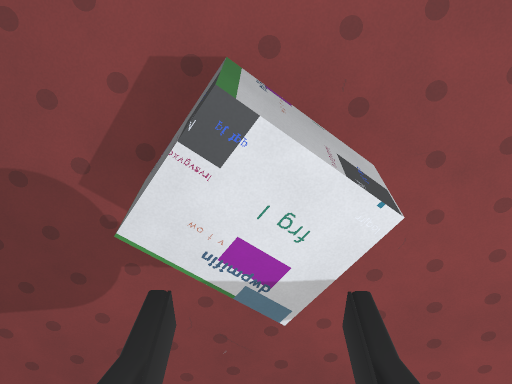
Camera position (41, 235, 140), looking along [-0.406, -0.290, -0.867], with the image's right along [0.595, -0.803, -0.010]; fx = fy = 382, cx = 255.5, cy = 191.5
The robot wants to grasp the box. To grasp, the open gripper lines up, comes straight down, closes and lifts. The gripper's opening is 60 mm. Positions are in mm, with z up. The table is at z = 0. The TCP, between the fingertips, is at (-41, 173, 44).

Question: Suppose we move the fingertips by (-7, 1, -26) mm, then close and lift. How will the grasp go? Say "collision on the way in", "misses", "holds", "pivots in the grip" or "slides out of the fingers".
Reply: slides out of the fingers
